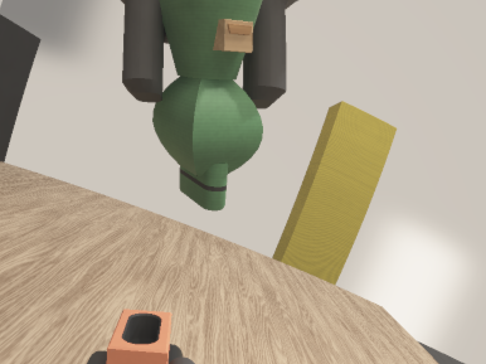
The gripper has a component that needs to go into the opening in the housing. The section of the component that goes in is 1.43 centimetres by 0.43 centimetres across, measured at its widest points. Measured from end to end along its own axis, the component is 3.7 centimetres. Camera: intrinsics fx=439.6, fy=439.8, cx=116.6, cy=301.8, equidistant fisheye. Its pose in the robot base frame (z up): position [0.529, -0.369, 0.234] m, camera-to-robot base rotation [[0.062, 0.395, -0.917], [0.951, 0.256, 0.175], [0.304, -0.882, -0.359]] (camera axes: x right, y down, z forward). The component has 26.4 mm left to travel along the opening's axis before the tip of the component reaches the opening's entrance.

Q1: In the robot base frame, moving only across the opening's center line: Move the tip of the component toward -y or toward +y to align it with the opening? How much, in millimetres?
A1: 10 mm -y
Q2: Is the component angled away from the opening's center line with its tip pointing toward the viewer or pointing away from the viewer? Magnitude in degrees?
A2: 14° away
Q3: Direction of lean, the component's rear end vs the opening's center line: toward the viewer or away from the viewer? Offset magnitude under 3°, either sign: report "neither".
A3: Toward
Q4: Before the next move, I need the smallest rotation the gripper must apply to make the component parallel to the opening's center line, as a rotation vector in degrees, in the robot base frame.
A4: [-3, -13, -4]
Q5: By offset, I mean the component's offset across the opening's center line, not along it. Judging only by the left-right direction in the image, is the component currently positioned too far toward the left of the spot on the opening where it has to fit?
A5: No
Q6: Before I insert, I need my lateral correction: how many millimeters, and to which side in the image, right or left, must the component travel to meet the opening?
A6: 10 mm, left
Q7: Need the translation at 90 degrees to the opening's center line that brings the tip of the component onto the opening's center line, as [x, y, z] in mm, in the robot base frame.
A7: [-0.7, -9.6, -2.8]
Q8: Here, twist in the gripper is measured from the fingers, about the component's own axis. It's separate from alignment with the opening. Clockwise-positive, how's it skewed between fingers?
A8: -25°
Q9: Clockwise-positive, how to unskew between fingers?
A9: +25°
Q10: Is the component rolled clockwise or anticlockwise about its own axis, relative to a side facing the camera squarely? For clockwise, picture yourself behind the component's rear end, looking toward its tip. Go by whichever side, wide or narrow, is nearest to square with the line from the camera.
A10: Anticlockwise
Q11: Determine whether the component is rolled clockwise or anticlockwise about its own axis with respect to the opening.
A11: Anticlockwise
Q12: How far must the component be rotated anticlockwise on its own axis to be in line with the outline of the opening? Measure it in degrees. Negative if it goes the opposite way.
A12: -25
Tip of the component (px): (200, 198)
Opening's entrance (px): (142, 327)
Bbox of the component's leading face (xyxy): [180, 187, 223, 210]
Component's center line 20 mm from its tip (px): (205, 93)
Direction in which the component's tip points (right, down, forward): [0.02, 0.84, 0.54]
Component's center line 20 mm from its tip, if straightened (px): (205, 93)
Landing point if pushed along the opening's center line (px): (191, 328)
